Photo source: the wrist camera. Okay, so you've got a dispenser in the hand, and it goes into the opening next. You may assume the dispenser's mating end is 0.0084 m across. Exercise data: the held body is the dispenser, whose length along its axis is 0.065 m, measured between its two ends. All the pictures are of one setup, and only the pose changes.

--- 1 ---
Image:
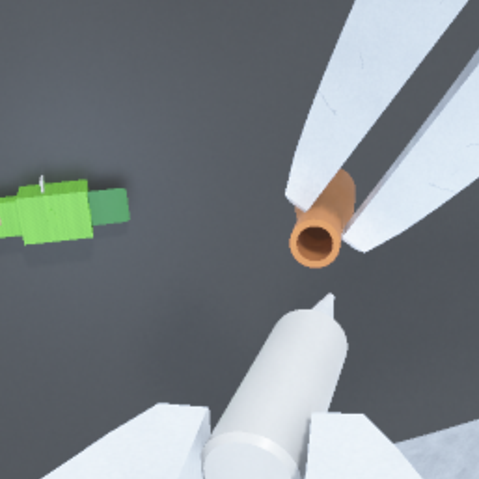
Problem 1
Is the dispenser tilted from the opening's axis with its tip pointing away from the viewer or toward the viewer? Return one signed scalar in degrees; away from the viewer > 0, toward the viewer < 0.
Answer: -5
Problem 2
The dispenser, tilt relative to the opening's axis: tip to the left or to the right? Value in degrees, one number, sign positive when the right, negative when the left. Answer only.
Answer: 6
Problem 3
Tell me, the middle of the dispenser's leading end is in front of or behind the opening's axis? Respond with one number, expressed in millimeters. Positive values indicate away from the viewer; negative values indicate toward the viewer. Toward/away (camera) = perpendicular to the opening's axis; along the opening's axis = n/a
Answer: 4.3
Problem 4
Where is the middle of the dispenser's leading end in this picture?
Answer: (330, 297)
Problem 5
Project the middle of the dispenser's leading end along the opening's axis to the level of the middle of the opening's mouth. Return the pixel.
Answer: (335, 265)

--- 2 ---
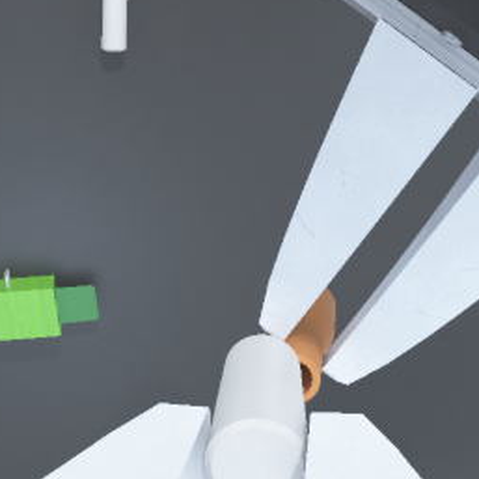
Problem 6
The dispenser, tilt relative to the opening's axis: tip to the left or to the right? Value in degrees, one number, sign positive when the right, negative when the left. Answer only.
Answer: -5
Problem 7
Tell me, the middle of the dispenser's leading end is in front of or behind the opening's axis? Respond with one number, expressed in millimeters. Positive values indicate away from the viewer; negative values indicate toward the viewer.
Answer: -7.9
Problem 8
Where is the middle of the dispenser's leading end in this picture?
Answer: (264, 337)
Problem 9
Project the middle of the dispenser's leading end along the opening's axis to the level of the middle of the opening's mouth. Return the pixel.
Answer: (264, 336)

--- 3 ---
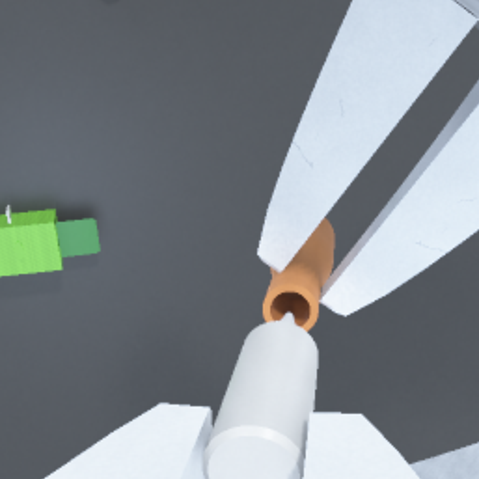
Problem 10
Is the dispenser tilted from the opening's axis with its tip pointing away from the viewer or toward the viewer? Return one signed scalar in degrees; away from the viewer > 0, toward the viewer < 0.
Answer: 0
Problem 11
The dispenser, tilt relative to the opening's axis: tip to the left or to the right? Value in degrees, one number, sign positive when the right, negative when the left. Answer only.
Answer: 0
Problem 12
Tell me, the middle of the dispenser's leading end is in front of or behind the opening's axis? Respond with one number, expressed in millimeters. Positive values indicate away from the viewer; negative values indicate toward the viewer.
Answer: 0.0
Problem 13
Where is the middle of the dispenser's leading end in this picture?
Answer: (289, 316)
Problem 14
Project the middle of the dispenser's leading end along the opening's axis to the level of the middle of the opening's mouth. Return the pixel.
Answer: (290, 310)

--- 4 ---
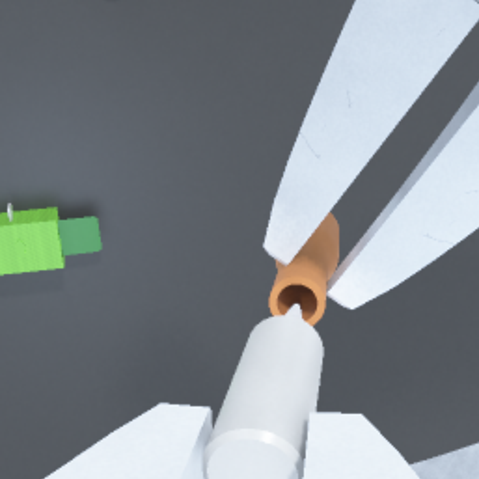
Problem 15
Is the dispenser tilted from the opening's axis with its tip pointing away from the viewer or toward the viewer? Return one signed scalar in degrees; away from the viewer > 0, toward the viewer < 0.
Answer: -3
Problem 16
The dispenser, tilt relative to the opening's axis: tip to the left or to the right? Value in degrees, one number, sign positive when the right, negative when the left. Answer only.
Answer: 1
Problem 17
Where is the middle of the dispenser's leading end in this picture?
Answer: (296, 307)
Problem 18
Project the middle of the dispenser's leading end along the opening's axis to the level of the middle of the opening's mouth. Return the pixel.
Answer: (297, 303)

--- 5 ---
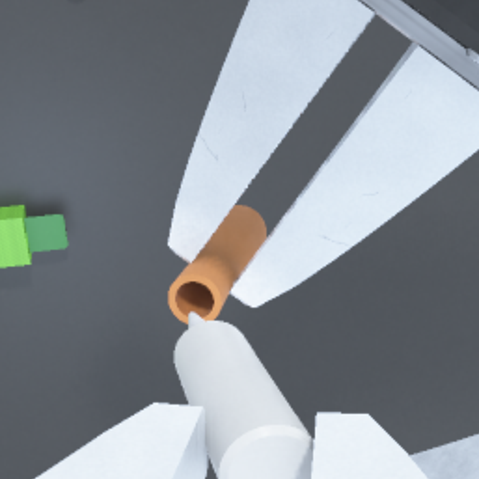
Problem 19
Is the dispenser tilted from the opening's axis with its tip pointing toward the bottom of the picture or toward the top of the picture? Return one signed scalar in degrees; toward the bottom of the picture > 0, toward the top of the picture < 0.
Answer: -1
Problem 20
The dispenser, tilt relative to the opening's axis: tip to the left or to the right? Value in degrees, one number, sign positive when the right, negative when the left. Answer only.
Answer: -21
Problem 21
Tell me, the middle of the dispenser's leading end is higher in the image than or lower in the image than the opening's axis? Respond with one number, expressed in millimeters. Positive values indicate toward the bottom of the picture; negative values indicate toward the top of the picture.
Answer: 0.6
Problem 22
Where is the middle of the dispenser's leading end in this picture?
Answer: (192, 315)
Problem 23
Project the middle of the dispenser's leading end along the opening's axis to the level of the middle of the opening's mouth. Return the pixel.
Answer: (200, 302)

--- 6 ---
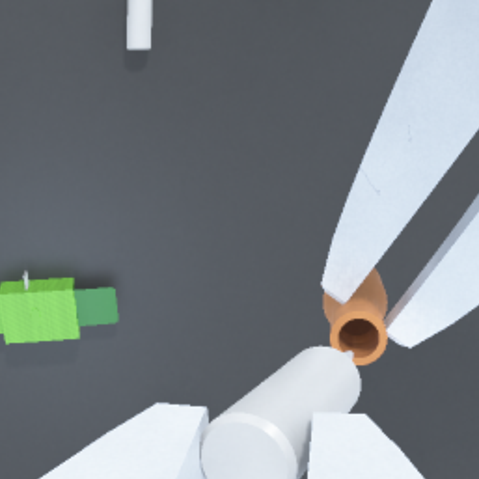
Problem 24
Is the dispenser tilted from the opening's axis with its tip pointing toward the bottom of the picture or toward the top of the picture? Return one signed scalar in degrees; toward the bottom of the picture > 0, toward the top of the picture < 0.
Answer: 1
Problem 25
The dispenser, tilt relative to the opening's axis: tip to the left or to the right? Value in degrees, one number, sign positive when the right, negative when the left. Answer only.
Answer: 13
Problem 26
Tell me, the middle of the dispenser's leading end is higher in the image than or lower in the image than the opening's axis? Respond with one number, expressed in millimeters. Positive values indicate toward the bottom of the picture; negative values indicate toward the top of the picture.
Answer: 3.6
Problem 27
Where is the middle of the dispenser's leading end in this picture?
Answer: (349, 354)
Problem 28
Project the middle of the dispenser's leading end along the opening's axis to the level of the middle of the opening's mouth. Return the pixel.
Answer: (349, 354)

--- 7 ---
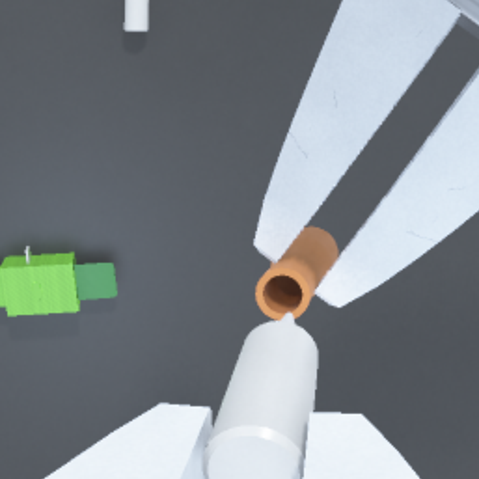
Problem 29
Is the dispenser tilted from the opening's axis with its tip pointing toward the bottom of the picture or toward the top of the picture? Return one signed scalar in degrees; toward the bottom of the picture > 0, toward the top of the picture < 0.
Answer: -7
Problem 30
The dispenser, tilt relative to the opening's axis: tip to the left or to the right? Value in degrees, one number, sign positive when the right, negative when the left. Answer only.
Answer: -2
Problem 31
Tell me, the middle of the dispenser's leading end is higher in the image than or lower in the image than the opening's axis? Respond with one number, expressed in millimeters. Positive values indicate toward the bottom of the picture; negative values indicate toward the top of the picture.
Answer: 3.5
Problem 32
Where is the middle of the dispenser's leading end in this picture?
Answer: (289, 316)
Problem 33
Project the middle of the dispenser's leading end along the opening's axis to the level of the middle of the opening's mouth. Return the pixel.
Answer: (292, 309)

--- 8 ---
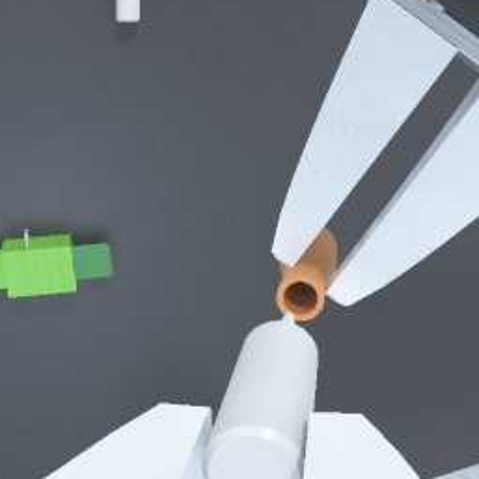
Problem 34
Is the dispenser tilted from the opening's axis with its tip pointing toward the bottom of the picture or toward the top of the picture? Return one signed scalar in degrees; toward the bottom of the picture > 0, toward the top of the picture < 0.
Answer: -4
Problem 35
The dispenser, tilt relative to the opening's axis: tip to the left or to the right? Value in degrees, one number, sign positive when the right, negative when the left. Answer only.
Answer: 0
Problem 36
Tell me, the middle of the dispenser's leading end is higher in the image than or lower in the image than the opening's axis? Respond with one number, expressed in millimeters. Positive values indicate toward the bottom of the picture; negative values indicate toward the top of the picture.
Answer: -3.7
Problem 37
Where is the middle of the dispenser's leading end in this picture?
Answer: (289, 316)
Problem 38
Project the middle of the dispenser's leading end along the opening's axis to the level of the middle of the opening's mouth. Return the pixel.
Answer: (297, 284)
